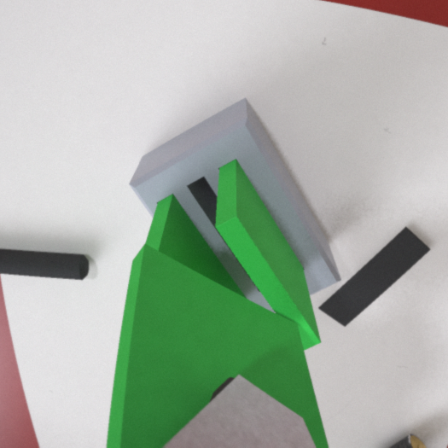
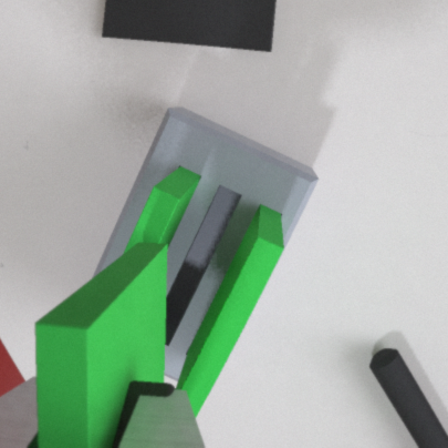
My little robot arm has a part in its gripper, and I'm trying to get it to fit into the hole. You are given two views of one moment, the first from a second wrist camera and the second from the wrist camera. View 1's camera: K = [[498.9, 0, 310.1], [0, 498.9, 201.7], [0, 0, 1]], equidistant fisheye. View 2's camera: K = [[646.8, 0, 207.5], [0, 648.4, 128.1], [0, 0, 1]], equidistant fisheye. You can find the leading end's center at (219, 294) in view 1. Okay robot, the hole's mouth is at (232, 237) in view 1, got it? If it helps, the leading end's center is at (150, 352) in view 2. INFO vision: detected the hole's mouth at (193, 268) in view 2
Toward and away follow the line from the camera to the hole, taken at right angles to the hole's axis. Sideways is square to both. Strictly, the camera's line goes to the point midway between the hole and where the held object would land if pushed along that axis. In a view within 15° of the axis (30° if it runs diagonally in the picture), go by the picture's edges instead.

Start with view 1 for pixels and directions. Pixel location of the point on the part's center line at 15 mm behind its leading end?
(222, 334)

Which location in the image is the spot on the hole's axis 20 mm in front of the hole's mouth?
(233, 268)

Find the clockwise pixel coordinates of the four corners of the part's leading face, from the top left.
(144, 242), (297, 323), (283, 337), (132, 260)

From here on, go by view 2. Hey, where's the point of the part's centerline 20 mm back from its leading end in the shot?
(135, 383)

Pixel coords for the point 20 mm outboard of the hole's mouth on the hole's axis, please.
(184, 288)

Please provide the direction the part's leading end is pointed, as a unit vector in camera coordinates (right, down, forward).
[0.06, 0.04, 1.00]

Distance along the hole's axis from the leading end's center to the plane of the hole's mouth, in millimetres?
45.1 mm

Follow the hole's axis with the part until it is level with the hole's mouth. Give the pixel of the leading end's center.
(179, 293)

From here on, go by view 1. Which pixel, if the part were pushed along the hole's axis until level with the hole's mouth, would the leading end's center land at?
(221, 218)

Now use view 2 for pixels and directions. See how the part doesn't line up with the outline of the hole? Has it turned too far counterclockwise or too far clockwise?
counterclockwise

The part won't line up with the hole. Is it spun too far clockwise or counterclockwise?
It's spun 23° too far counterclockwise.

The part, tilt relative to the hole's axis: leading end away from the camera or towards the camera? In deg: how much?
5° away

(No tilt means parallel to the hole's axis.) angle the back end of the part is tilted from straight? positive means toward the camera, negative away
+5°

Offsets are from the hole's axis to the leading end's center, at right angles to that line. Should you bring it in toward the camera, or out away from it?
In toward the camera
